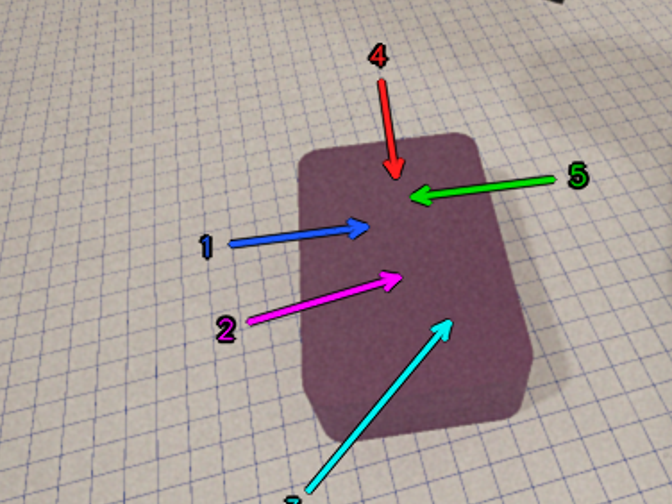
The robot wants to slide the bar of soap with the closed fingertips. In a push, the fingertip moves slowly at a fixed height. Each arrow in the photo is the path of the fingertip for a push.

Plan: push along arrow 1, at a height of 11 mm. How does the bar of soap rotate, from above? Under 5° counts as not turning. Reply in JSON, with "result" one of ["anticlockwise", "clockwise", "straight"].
{"result": "clockwise"}
